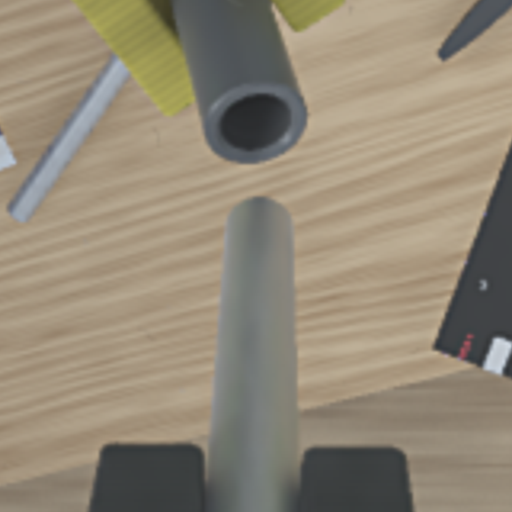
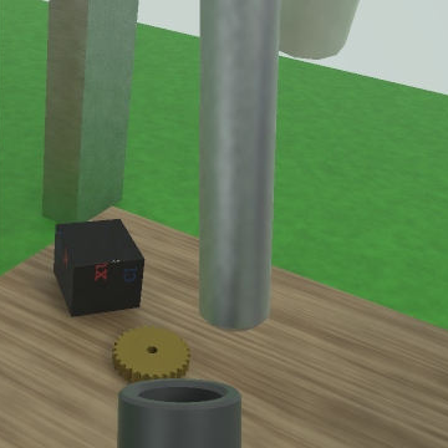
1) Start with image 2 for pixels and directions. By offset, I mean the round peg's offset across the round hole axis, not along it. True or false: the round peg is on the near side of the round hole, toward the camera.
False

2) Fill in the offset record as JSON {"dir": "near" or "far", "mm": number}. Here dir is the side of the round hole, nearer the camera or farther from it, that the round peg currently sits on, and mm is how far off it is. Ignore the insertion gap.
{"dir": "far", "mm": 8.5}

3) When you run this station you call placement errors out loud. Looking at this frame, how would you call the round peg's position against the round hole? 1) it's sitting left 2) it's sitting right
2

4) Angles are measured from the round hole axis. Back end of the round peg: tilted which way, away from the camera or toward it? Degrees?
Toward the camera, 22°

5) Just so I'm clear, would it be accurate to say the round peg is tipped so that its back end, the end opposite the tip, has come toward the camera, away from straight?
Yes

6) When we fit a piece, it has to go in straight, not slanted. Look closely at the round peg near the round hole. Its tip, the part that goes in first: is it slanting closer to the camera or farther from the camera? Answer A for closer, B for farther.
B
